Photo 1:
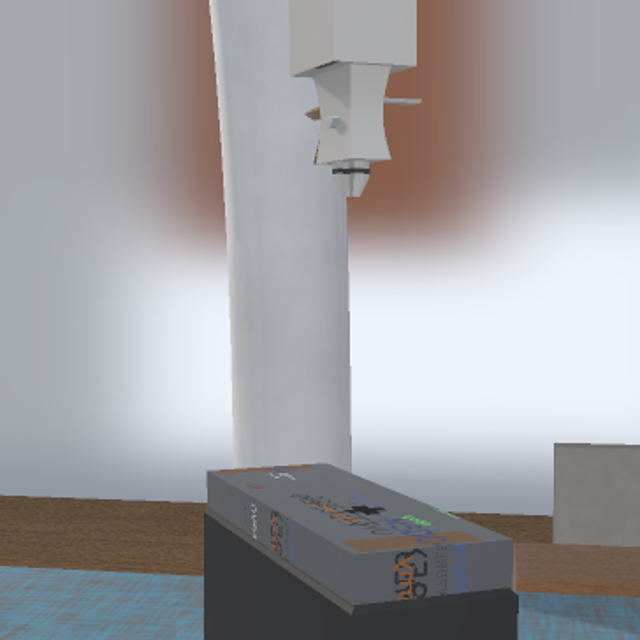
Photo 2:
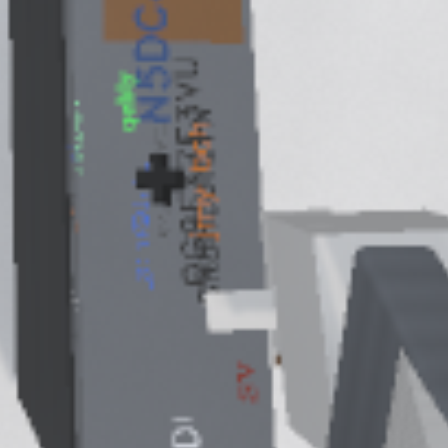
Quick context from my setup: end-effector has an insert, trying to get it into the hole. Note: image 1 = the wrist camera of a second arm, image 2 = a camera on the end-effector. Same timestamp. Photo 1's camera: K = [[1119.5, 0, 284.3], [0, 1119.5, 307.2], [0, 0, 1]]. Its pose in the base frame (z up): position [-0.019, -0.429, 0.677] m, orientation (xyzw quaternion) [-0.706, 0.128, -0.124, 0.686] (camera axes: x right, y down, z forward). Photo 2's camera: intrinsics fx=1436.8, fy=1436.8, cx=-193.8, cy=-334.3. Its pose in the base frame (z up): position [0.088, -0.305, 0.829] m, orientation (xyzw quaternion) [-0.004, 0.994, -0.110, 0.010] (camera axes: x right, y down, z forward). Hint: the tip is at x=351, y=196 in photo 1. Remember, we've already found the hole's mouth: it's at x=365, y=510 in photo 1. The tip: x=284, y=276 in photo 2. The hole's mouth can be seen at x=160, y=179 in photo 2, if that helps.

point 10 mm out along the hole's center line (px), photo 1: x=366, y=441
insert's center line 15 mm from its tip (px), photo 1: x=350, y=92
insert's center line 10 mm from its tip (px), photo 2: x=322, y=297
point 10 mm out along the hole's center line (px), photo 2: x=179, y=190
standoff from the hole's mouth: 45.3 mm
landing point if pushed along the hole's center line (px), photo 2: x=170, y=204
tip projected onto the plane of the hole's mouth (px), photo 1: x=350, y=506

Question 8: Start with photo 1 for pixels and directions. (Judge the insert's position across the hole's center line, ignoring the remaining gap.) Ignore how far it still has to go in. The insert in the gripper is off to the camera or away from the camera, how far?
Away from the camera, 2.1 mm.

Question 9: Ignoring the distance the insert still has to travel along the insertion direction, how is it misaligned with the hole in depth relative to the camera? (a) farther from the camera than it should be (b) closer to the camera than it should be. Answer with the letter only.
a

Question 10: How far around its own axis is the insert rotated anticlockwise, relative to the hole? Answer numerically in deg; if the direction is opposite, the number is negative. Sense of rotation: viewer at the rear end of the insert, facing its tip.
3

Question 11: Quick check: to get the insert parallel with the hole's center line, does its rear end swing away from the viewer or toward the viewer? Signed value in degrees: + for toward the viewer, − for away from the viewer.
-2

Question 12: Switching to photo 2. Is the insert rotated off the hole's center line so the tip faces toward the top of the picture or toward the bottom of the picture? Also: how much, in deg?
down, 1°
